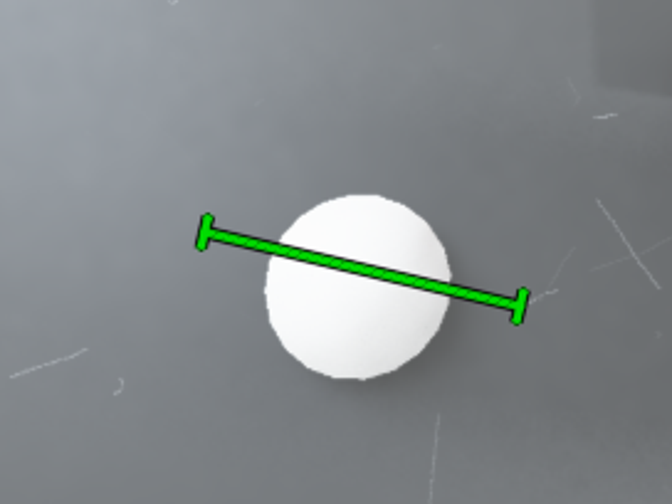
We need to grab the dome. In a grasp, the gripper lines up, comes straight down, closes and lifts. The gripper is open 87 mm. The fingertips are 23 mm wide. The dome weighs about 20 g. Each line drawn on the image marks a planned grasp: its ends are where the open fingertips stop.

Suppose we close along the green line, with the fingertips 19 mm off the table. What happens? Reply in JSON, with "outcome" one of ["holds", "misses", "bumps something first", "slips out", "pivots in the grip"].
{"outcome": "slips out"}
